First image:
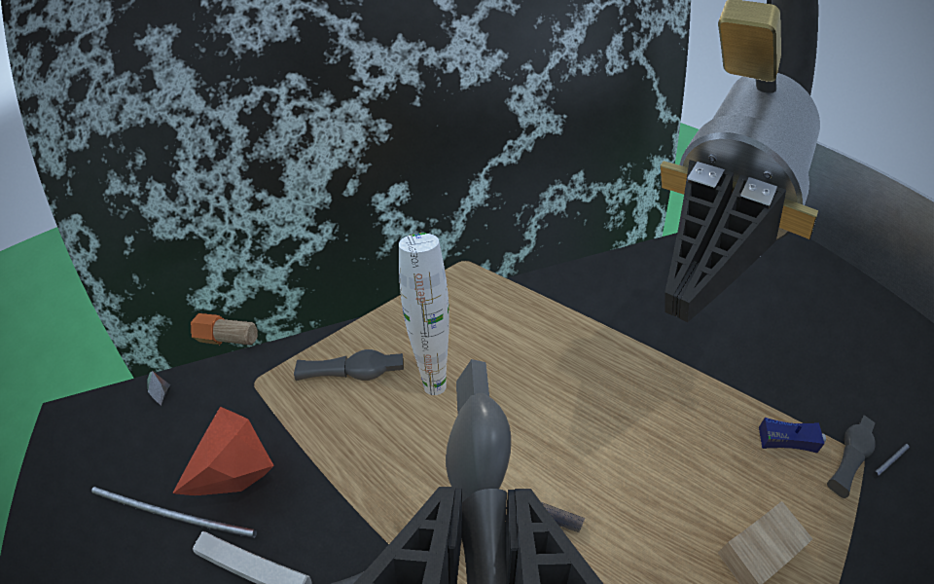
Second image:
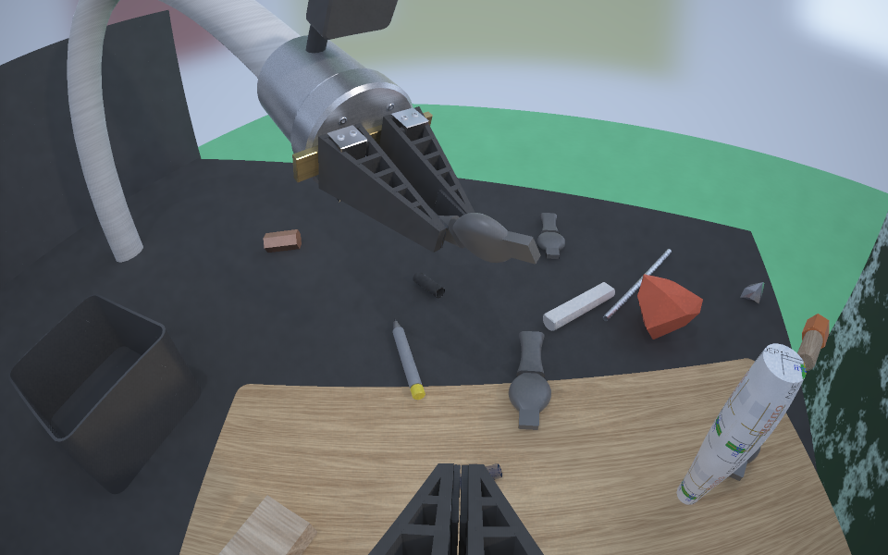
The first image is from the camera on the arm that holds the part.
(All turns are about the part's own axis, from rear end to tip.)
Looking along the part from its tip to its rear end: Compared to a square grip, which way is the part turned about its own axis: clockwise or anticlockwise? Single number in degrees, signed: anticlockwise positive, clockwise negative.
24

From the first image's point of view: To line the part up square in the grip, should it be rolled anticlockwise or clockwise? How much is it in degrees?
Anticlockwise, 24°

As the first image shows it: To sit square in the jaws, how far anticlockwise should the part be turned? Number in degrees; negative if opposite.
24
